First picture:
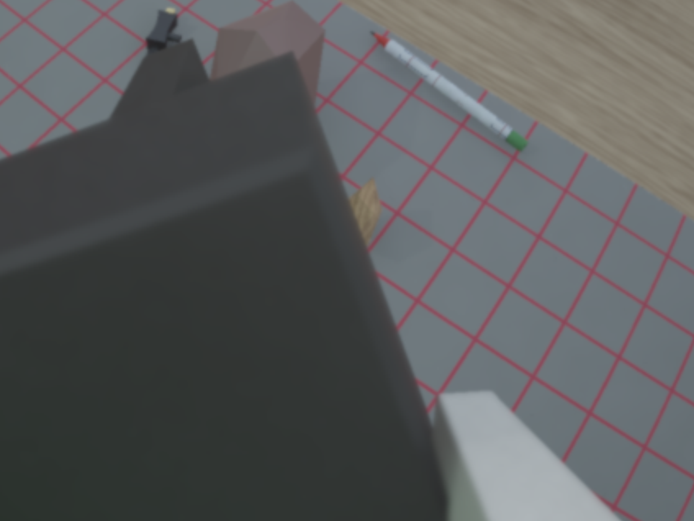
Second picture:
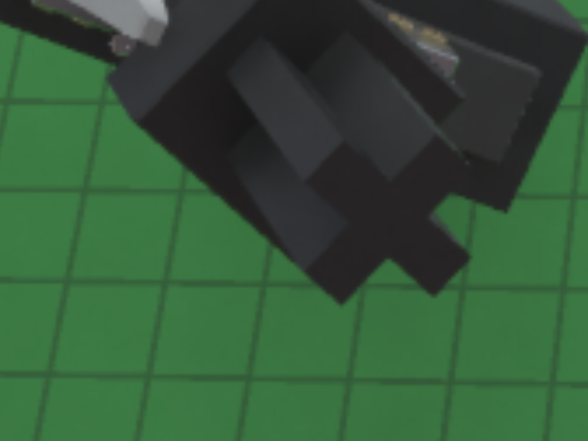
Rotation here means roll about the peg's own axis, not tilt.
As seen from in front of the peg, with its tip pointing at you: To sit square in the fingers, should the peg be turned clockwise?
No
